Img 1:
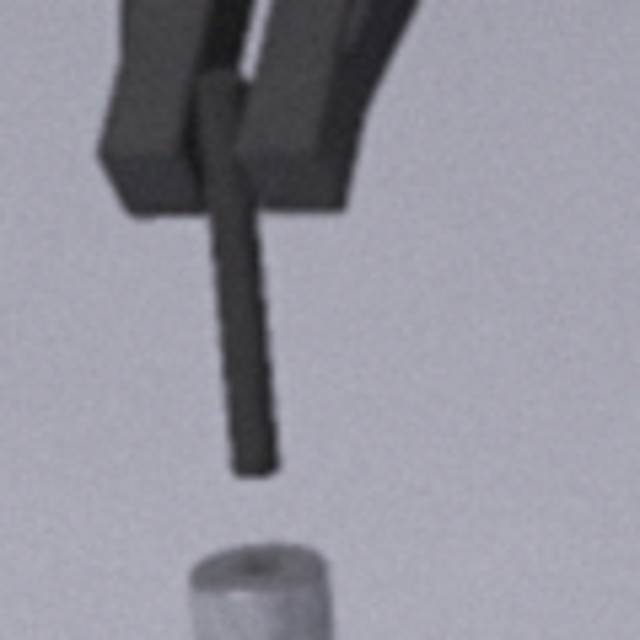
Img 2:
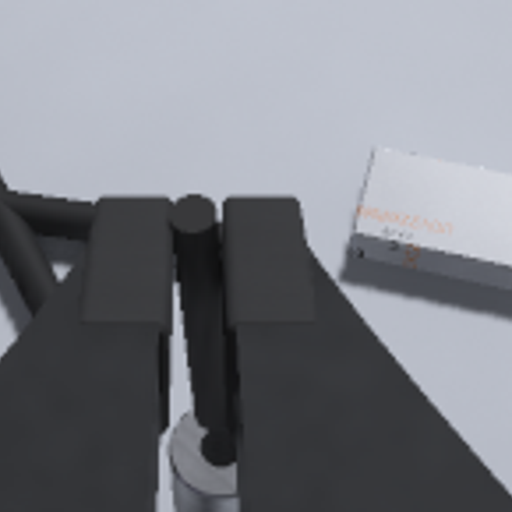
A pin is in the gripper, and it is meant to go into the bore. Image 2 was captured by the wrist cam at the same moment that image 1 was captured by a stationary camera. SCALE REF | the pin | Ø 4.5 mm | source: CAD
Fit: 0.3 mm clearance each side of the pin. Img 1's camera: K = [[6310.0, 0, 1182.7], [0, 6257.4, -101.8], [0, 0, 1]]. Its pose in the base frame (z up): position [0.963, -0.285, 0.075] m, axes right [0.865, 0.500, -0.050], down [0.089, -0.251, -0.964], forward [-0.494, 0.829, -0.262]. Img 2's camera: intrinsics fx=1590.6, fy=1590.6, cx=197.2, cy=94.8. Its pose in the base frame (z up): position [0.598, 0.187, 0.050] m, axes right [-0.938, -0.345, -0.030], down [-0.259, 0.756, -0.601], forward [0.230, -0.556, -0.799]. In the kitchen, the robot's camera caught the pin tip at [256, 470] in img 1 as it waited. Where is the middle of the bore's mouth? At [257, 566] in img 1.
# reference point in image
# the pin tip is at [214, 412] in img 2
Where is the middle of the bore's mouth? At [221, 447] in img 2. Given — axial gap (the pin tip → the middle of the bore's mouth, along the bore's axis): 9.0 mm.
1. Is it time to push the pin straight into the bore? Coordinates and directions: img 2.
No. Swing the pin's back end 4 deg nearer to the camera, pivoting on its lower end. Shift the pin 0.0007 m to the right. Then slide it straight in.

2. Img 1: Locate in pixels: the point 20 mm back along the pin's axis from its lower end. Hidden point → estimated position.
[237, 258]

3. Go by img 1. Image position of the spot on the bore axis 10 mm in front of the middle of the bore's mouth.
[247, 459]

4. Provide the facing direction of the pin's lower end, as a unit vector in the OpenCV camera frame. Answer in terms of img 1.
[0.03, 0.94, 0.34]

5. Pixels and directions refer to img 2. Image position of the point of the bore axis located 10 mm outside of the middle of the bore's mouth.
[220, 408]

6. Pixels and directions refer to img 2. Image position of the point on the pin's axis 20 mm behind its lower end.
[203, 312]

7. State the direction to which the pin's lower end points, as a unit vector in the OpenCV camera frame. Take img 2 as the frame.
[0.06, 0.66, 0.75]

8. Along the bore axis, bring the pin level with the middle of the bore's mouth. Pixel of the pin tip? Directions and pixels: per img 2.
[215, 447]

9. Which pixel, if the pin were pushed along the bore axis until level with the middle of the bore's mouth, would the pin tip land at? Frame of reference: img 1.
[265, 566]
